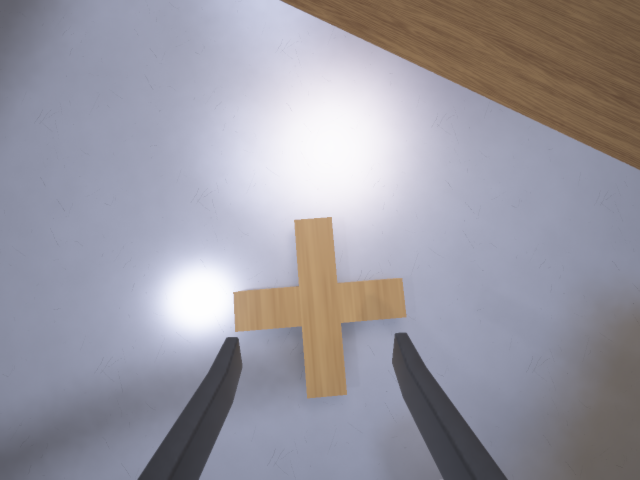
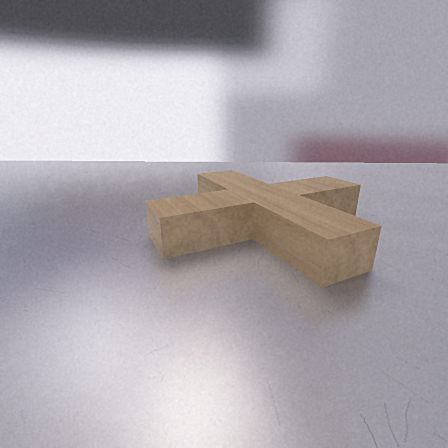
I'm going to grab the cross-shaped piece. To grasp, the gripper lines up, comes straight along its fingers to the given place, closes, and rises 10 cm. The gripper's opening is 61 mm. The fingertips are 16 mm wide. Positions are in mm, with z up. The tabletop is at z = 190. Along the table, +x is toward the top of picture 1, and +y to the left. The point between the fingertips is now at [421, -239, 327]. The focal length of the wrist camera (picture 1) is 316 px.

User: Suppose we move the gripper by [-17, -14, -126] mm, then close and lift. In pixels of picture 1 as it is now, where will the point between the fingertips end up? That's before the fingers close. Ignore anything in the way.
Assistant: [333, 335]

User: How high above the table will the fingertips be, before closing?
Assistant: 11 mm

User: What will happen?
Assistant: It's held firmly, and lifts cleanly.

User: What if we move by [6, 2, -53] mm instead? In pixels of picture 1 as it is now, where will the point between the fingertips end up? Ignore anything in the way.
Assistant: [312, 318]

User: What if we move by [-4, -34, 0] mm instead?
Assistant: [403, 361]

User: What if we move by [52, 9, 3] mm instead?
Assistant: [295, 222]

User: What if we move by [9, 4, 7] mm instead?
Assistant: [306, 330]

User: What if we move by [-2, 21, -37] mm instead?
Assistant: [275, 337]

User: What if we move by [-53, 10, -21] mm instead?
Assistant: [295, 462]

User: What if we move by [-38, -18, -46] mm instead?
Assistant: [349, 403]

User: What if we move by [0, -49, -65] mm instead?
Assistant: [396, 325]
